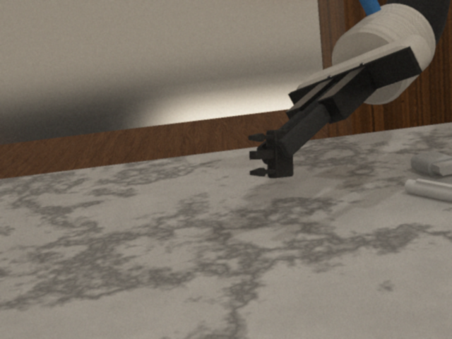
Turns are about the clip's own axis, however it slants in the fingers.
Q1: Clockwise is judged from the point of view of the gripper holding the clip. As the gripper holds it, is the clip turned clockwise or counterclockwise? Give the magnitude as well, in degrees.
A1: 11.3 degrees counterclockwise
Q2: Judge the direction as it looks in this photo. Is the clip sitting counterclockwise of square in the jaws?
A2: no
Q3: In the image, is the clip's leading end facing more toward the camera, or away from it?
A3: toward
